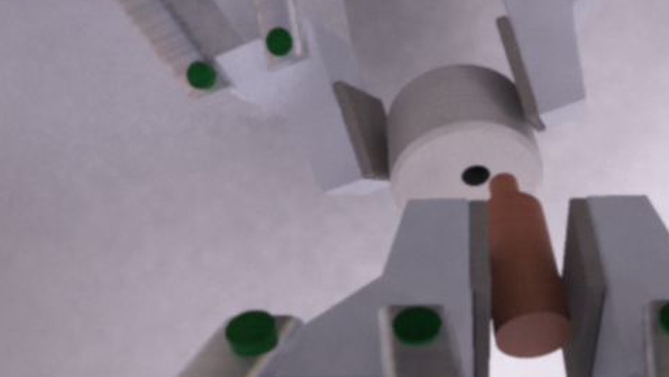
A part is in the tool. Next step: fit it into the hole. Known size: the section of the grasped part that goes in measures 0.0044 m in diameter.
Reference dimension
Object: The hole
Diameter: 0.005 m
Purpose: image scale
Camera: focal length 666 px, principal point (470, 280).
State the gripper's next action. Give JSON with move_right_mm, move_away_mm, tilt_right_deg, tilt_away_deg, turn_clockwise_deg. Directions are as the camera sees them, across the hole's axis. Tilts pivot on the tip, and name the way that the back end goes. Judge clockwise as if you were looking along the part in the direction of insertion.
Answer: {"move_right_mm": -4.0, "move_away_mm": 8.5, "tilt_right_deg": 0, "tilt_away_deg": 3, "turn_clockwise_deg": 0}
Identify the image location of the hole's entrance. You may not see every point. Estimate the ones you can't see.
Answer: (475, 175)
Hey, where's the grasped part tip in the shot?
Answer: (502, 183)
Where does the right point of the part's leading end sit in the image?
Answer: (517, 180)
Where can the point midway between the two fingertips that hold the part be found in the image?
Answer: (523, 262)
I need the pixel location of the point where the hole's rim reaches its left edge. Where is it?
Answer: (461, 178)
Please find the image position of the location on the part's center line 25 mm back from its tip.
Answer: (530, 317)
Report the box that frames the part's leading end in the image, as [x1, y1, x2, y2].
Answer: [488, 172, 517, 194]
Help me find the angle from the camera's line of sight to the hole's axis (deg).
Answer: 45°
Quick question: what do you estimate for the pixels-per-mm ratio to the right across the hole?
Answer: 5.9
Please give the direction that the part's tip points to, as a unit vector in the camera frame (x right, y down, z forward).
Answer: [-0.11, -0.76, 0.64]
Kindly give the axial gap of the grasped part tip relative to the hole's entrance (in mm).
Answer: 11.2 mm
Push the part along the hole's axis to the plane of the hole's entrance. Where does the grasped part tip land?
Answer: (492, 133)
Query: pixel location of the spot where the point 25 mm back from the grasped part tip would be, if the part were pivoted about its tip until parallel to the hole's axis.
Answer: (531, 323)
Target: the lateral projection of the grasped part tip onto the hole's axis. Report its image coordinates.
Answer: (484, 225)
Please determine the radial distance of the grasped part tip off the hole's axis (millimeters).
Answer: 9.4 mm
